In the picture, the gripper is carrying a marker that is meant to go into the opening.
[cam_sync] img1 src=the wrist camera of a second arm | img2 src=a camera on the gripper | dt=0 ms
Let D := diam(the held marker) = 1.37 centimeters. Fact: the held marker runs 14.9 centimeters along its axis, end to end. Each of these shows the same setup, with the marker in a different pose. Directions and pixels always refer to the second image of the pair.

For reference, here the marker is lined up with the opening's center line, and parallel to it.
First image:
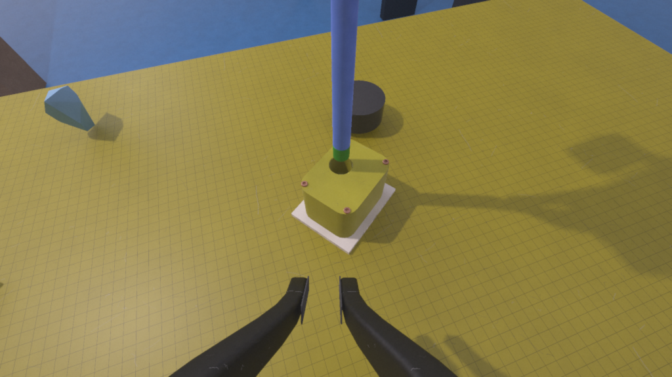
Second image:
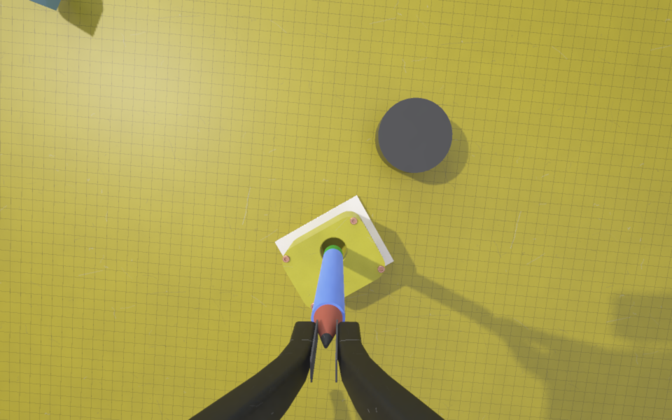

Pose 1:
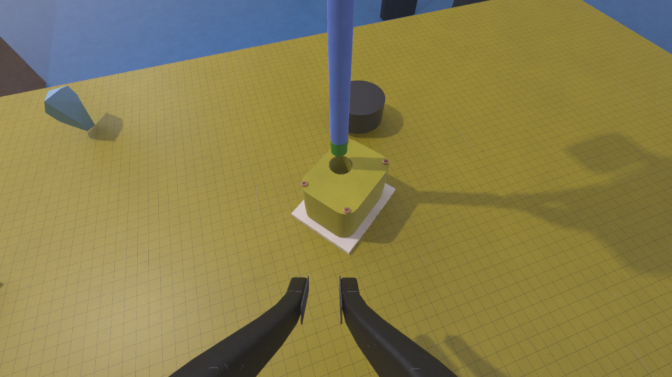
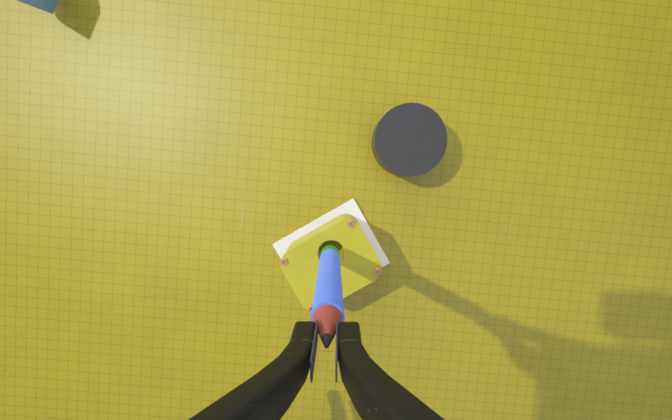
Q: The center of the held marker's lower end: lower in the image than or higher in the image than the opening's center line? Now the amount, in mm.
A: higher, 2.8 mm

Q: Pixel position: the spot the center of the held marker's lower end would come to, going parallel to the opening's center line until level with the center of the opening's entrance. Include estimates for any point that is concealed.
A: (330, 249)

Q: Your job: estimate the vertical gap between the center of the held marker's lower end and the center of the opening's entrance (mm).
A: 15.6 mm

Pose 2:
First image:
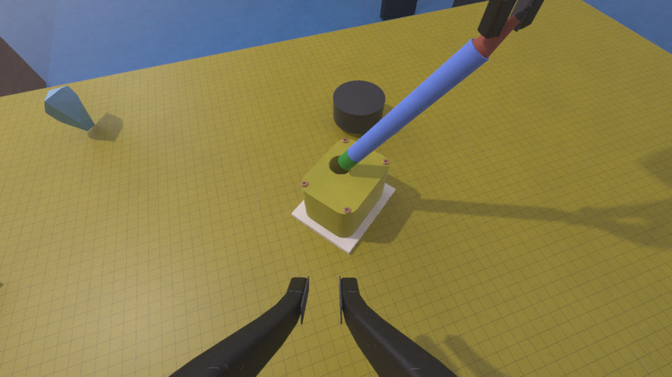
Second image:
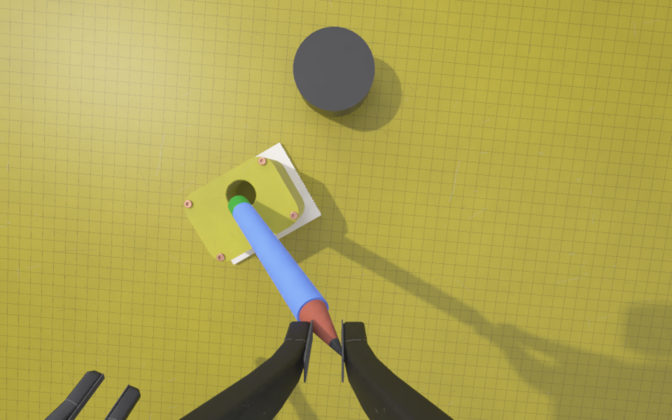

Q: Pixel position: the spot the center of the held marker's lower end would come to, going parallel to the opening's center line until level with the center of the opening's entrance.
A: (241, 203)

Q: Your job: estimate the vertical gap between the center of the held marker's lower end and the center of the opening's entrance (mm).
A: 8.7 mm

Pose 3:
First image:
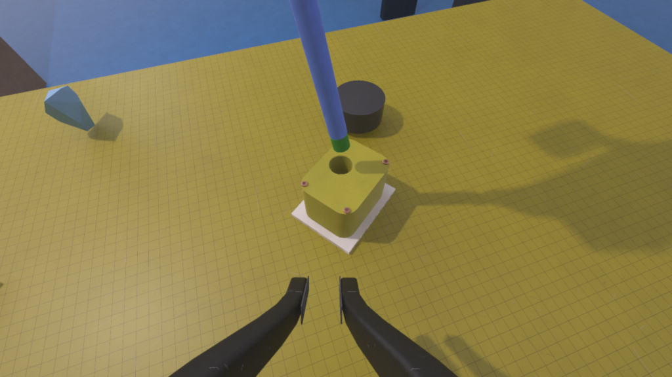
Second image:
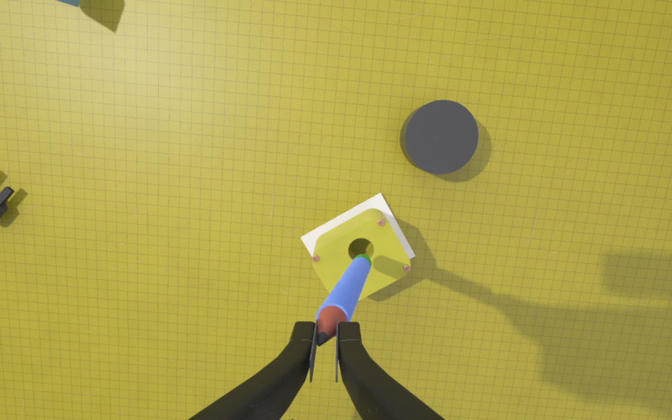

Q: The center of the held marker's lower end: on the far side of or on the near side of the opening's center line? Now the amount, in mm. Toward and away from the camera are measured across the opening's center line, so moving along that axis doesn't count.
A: far side, 1.7 mm

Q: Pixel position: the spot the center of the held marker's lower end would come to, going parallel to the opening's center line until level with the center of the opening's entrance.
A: (360, 253)

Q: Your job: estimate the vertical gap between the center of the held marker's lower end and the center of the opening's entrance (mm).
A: 25.2 mm

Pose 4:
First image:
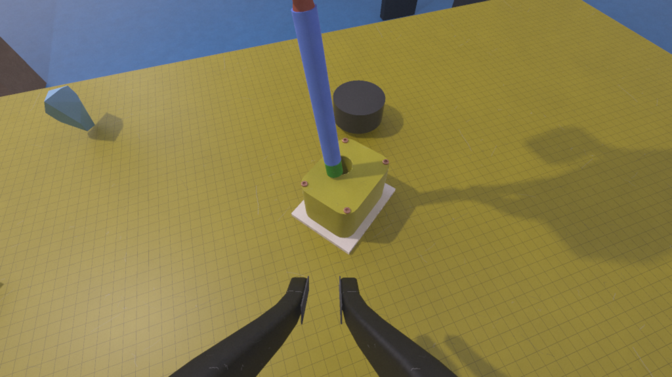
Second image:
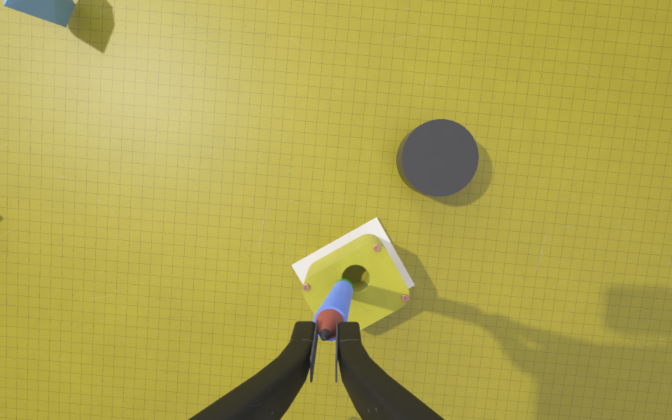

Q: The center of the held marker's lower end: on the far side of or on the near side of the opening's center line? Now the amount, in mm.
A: far side, 5.7 mm

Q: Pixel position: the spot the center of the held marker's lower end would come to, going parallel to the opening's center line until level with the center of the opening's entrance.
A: (343, 287)

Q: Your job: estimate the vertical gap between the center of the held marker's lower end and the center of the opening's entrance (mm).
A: 1.3 mm
